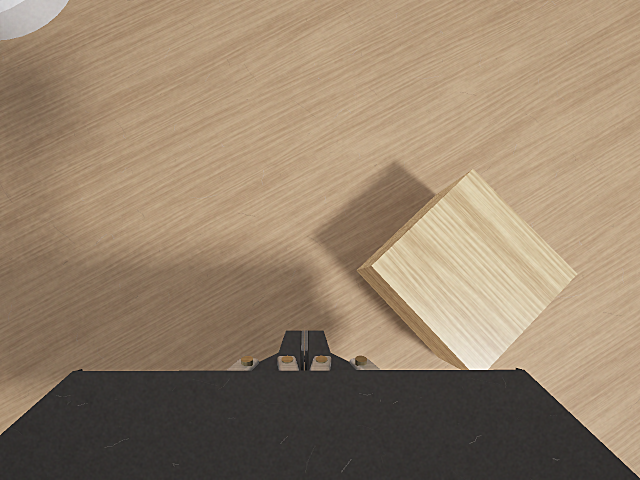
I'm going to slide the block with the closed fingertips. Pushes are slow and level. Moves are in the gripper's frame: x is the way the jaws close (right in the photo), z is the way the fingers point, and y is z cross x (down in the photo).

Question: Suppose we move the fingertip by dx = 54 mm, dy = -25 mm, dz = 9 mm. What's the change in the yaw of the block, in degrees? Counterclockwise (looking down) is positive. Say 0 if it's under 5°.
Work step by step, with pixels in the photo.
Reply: The push goes from [304, 346] to [416, 290].
In the photo, it goes mostly right.
The center of mass is at [453, 272].
The push's line passes through the center of mass.
Pushing right, through the center of mass, slides it with almost no turn.
Answer: 0

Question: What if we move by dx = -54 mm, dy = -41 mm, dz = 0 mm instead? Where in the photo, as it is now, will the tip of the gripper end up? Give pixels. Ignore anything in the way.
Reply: [181, 261]

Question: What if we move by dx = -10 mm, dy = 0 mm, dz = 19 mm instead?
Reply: [284, 328]

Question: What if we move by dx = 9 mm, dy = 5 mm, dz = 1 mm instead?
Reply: [322, 355]
